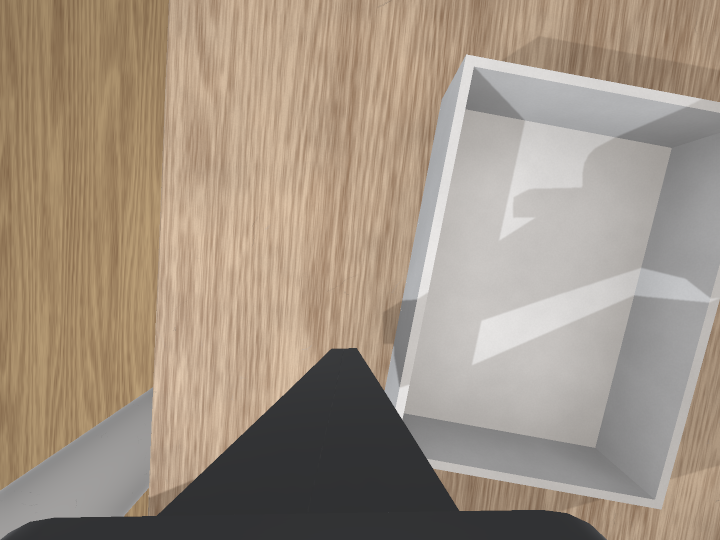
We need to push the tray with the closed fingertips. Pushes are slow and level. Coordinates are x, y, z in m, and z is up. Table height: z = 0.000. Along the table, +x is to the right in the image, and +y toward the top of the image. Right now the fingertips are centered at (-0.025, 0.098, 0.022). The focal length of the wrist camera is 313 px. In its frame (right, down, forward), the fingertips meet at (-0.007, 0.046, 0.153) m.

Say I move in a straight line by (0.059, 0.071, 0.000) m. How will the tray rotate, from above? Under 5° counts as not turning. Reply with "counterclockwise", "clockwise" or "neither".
clockwise

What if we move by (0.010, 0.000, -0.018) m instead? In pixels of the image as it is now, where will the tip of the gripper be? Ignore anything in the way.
(365, 351)

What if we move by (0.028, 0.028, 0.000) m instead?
(403, 308)

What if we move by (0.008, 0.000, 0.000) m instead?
(360, 364)

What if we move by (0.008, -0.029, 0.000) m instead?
(361, 422)
